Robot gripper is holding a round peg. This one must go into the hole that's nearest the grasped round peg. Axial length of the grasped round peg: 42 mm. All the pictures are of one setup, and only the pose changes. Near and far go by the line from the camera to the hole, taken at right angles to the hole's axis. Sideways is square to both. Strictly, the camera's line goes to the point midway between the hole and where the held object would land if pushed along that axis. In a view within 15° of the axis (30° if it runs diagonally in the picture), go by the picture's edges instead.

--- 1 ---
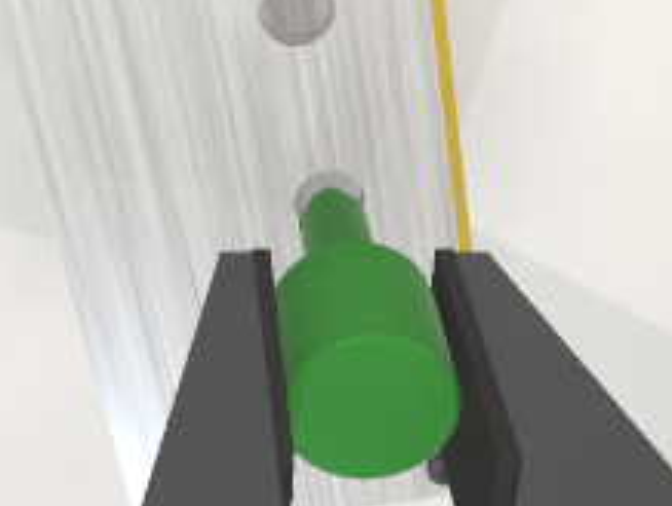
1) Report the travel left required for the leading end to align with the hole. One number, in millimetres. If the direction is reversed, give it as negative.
0.0

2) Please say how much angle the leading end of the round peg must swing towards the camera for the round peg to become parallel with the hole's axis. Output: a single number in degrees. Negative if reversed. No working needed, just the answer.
0

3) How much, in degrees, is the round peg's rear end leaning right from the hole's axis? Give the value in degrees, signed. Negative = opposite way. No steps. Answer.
0
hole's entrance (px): (329, 202)
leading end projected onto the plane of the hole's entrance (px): (329, 202)

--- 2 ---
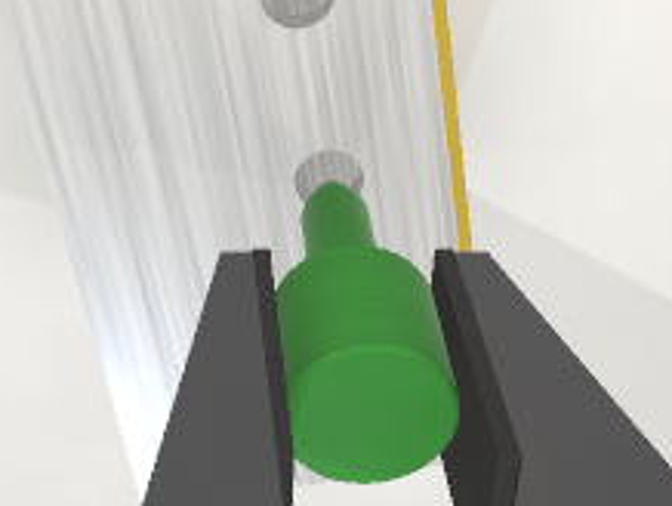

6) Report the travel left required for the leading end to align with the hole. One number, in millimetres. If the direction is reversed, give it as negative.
0.0

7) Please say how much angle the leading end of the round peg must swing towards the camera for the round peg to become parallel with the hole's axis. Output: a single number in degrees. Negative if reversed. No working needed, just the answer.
0

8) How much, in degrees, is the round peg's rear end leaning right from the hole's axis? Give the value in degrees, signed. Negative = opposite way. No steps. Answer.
0
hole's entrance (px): (328, 180)
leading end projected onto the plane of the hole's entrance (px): (328, 181)

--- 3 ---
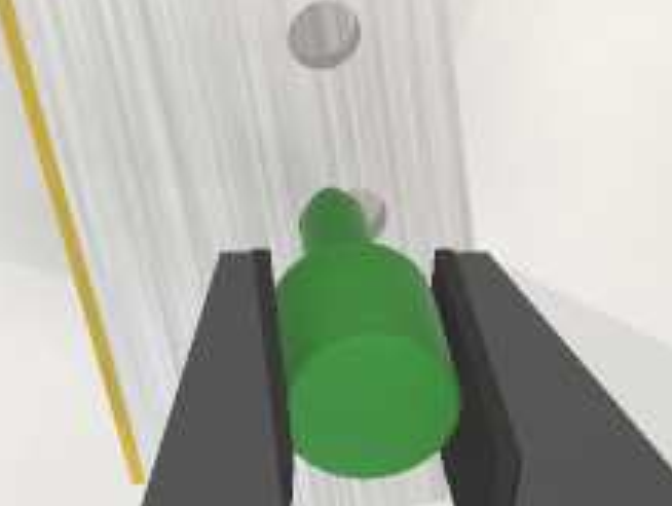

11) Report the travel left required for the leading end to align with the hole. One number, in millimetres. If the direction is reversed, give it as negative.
-2.0

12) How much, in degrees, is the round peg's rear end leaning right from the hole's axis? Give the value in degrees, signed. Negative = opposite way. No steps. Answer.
-5
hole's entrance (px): (353, 219)
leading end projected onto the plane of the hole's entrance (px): (324, 191)

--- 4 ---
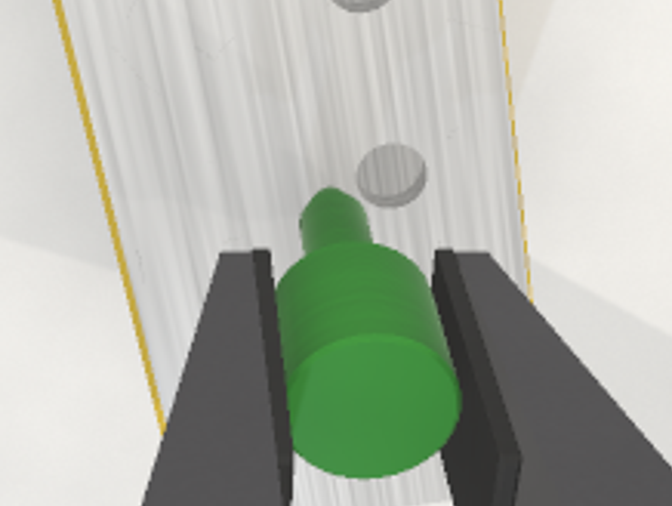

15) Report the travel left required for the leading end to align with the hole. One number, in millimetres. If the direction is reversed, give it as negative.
-8.2

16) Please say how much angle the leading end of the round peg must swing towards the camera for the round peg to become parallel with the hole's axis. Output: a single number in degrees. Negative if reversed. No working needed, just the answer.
-4

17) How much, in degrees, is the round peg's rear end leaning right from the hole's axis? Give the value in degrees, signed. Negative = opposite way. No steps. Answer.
-1
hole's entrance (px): (391, 176)
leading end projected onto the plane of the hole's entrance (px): (329, 201)
